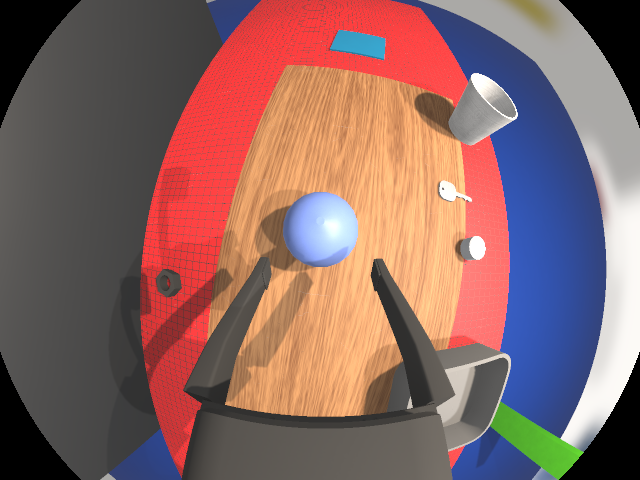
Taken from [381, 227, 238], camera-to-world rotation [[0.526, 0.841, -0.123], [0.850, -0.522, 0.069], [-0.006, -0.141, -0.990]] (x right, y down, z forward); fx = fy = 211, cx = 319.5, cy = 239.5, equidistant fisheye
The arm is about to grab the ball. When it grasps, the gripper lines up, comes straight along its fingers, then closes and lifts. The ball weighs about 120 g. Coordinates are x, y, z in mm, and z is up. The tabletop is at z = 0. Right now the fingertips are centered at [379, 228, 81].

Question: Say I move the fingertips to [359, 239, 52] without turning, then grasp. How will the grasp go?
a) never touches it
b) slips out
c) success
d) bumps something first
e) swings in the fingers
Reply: b
